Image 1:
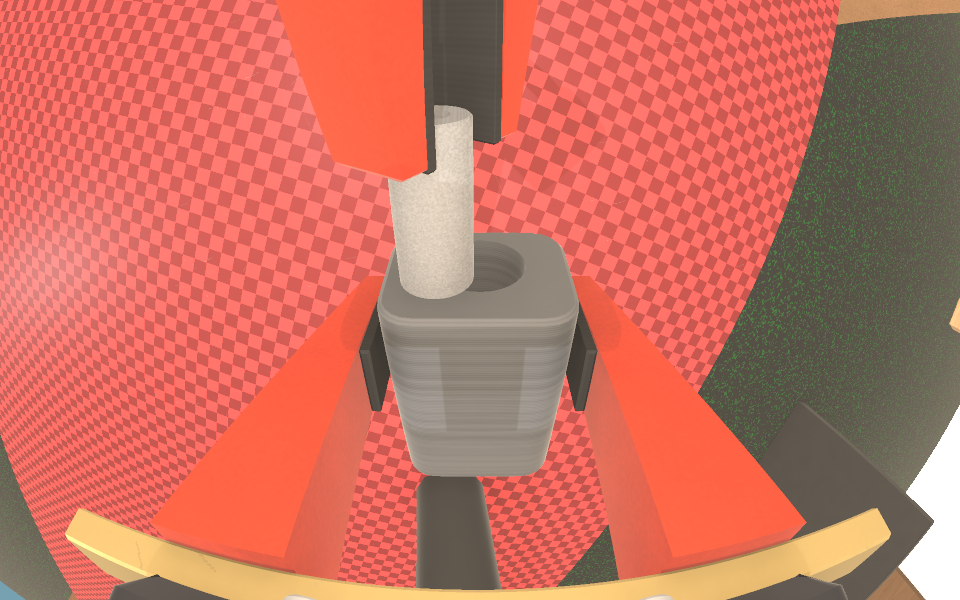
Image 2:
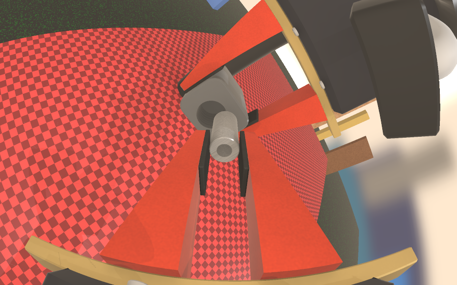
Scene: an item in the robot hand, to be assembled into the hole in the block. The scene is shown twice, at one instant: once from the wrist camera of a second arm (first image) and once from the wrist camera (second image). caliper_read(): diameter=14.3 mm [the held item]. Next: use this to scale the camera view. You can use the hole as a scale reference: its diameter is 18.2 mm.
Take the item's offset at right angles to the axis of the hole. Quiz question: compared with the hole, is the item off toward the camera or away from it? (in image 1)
Toward it
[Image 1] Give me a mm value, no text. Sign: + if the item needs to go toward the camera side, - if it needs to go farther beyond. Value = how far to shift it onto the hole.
-3.8
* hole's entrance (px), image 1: (480, 264)
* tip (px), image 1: (436, 275)
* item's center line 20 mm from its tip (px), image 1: (430, 179)
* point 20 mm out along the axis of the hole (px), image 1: (480, 170)
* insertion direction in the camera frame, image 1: [0.00, 0.78, 0.63]
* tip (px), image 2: (225, 121)
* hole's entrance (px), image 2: (211, 115)
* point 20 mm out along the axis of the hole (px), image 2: (208, 130)
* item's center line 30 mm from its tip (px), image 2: (224, 149)
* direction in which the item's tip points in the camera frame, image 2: [0.01, -0.52, 0.86]
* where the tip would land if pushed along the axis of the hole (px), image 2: (225, 121)
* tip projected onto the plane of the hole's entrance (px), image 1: (436, 276)
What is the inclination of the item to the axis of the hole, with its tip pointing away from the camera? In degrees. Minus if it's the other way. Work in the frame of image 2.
0
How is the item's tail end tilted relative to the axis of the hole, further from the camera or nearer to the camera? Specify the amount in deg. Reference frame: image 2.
0°
